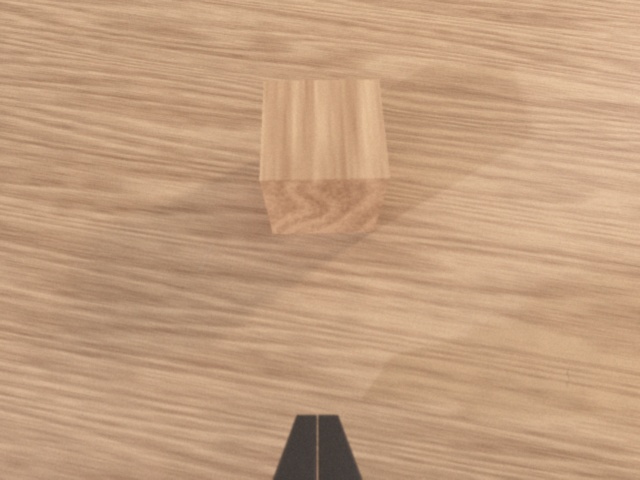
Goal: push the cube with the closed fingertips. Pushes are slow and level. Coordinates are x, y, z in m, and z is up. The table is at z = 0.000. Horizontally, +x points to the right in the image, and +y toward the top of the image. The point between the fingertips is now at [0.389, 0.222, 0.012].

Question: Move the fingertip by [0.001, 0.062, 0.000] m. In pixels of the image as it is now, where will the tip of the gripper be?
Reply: [321, 205]

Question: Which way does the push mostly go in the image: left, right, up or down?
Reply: up

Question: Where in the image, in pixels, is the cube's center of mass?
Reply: [322, 161]

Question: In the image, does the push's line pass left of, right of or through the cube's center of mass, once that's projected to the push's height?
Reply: Through it

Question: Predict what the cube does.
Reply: It slides along with almost no turn.
